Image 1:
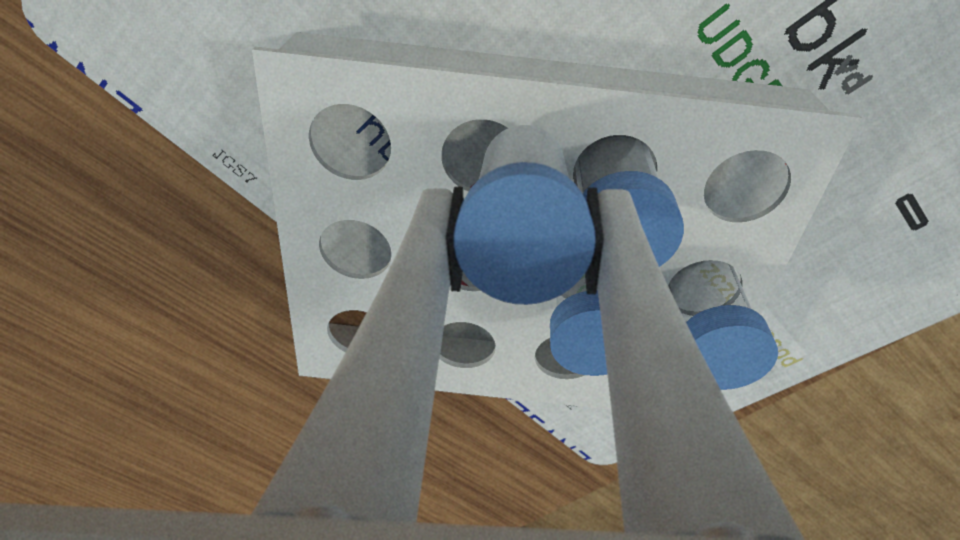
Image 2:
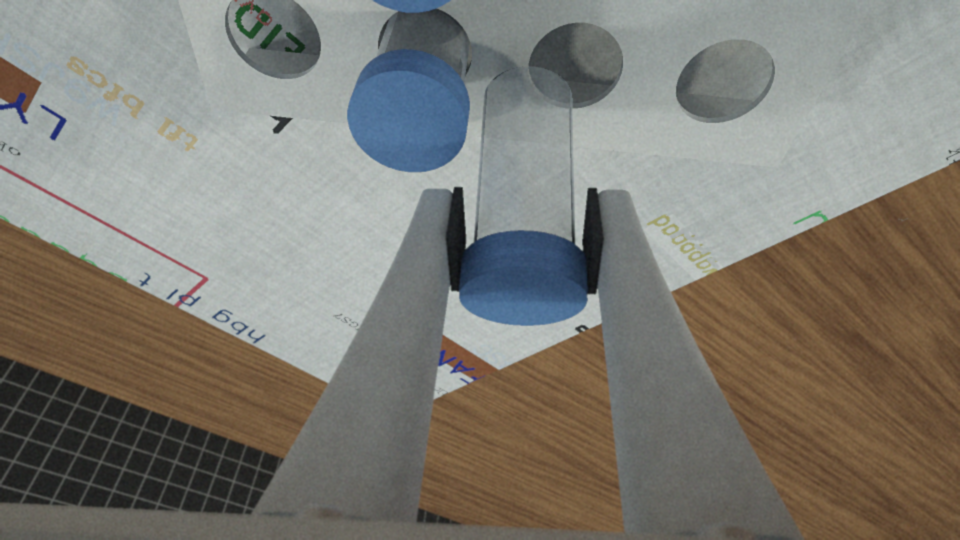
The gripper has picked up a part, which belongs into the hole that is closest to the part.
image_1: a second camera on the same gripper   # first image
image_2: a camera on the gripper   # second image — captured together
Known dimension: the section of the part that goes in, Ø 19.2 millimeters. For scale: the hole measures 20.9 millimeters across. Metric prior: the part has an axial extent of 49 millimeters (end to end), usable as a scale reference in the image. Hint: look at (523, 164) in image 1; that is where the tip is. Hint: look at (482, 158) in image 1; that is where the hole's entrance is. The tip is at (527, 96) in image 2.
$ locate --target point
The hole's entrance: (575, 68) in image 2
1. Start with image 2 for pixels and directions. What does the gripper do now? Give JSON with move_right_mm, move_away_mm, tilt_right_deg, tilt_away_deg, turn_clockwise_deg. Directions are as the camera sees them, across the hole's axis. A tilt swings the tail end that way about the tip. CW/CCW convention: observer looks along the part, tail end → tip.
{"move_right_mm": 10.6, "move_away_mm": -1.6, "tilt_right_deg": 1, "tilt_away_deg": -13, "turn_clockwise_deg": 0}
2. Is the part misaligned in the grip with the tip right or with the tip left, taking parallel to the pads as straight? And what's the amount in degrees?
0.4 deg right
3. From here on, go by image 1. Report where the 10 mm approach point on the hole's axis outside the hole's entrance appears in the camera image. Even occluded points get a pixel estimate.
(479, 177)
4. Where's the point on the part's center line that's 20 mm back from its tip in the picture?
(523, 189)
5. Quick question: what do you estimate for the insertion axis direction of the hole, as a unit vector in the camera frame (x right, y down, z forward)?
[0.07, -0.61, 0.79]
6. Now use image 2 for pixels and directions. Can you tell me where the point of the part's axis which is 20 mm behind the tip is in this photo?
(526, 170)
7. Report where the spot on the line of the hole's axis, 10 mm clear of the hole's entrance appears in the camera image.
(577, 92)
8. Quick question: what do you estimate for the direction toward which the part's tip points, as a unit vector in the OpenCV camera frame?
[0.06, -0.88, 0.48]
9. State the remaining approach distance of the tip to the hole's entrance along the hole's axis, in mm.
7.8 mm
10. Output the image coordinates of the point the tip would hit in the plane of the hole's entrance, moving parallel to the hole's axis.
(528, 77)
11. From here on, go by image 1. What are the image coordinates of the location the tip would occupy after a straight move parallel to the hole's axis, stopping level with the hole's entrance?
(524, 149)
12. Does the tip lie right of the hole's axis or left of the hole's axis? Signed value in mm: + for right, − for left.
10.2
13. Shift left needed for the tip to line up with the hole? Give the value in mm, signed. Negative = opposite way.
10.2
